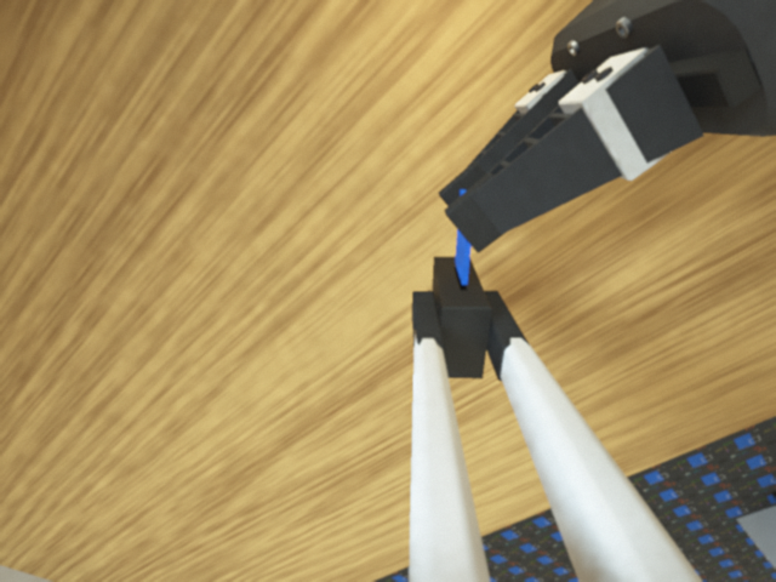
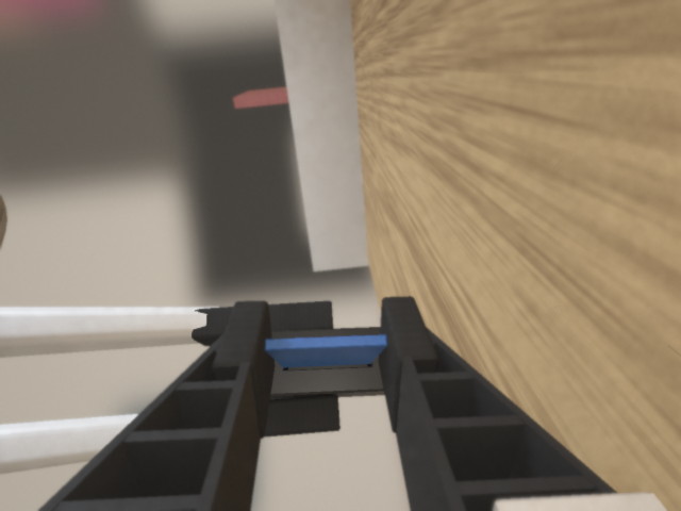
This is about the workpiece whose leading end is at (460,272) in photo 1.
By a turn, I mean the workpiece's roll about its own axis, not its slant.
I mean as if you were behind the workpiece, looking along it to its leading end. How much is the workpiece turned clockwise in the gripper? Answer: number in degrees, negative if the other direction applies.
0
